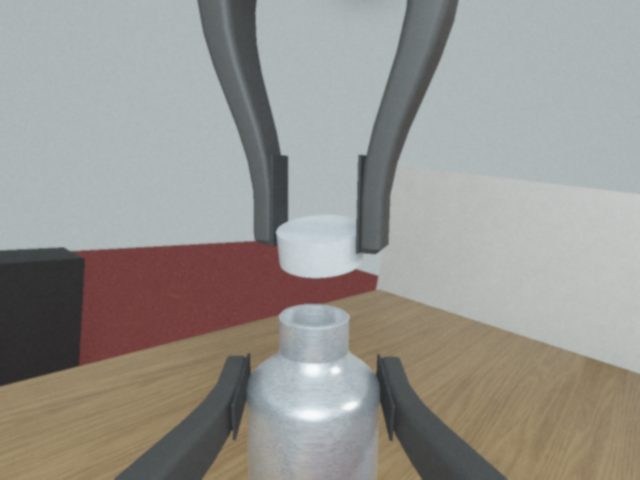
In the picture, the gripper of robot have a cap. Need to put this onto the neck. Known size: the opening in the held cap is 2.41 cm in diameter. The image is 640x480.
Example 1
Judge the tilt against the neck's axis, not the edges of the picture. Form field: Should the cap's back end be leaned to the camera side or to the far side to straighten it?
The back end should be leaned 11.0° to the far side.
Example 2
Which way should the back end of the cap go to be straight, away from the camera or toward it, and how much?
Away from the camera, 11.0 degrees.
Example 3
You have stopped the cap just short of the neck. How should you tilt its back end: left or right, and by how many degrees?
Right, 4.4°
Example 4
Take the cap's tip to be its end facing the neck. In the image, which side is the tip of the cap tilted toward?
Right
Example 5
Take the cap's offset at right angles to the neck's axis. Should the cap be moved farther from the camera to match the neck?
No
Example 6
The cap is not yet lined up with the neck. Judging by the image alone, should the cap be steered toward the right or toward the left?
Toward the left
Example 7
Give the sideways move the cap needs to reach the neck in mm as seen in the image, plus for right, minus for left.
-2.4 mm
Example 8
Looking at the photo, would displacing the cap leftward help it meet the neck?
Yes
